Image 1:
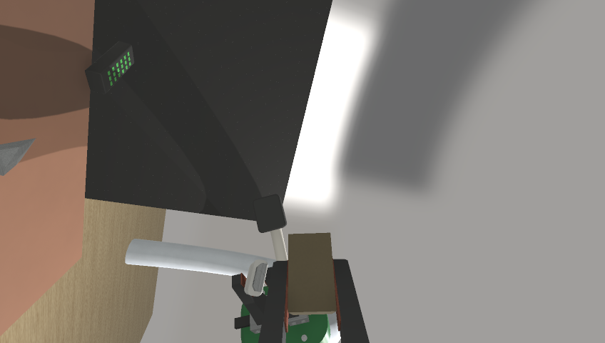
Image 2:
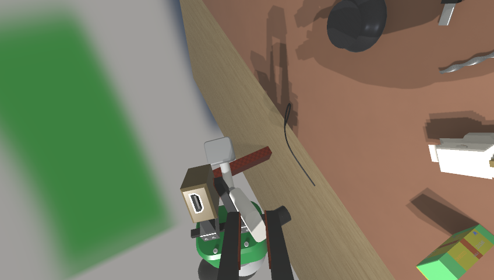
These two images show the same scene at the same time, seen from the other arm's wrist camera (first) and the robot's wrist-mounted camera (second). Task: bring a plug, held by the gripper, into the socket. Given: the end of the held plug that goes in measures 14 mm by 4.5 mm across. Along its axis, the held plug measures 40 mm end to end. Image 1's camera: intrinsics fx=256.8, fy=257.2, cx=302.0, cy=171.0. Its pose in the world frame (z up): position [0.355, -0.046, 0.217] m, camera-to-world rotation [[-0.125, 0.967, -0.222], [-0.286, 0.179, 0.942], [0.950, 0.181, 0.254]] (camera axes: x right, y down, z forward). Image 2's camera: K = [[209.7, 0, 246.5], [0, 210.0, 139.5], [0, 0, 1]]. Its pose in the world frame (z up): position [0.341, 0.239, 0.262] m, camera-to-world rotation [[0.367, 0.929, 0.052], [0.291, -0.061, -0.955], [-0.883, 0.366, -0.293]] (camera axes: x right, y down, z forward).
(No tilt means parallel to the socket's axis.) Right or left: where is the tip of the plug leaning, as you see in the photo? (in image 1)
right
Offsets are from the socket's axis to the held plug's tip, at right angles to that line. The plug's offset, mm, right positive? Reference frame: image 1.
-27 mm
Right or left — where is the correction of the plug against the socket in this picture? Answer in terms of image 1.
Right
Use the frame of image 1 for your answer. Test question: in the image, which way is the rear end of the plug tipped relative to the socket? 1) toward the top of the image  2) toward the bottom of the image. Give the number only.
1
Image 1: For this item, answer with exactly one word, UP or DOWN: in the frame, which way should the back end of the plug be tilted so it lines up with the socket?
DOWN
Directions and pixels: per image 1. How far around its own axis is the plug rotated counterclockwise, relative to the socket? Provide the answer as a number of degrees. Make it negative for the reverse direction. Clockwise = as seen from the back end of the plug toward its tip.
10
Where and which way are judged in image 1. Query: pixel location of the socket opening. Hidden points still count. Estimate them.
(312, 275)
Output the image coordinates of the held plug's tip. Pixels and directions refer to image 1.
(260, 276)
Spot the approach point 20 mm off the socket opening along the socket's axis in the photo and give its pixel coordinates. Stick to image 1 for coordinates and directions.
(312, 281)
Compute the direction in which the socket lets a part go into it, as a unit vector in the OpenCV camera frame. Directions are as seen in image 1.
[-0.03, -0.51, -0.86]
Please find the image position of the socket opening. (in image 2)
(196, 203)
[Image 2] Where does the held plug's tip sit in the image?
(235, 195)
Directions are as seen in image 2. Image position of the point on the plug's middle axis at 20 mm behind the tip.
(244, 208)
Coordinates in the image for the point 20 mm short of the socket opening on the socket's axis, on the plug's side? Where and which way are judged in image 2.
(191, 223)
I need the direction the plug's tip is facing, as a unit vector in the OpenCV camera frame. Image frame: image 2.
[-0.33, -0.16, 0.93]
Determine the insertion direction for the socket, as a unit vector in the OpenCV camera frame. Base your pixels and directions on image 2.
[-0.07, -0.35, 0.93]
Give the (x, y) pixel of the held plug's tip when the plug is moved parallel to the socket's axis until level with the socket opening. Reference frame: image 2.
(235, 194)
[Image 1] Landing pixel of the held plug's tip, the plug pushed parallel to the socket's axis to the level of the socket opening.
(259, 276)
